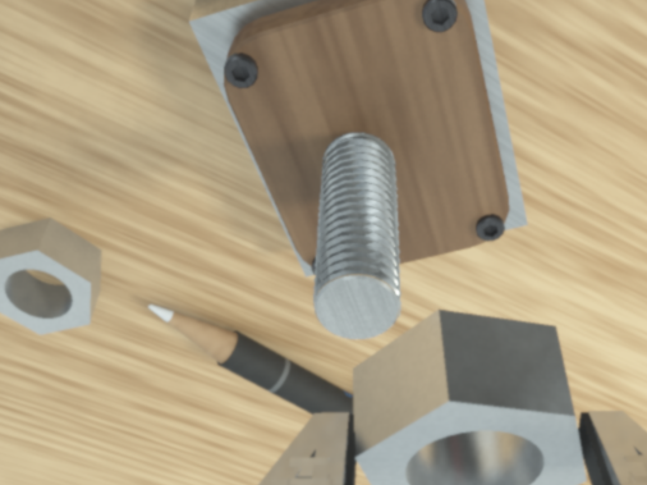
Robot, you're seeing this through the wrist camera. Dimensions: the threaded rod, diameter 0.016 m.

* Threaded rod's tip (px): (357, 310)
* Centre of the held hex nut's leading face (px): (463, 380)
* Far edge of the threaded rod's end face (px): (359, 339)
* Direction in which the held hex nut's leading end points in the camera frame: [-0.04, -0.81, 0.59]
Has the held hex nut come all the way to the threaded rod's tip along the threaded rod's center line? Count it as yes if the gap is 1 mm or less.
No
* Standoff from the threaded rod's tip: 37.6 mm
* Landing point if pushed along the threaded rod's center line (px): (445, 208)
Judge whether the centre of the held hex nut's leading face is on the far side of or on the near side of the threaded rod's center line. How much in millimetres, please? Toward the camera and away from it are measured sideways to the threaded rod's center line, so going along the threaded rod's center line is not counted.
21.1 mm to the near side
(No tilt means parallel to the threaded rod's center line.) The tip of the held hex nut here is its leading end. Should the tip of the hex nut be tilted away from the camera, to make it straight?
Yes
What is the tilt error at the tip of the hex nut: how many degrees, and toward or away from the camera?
6° toward the camera
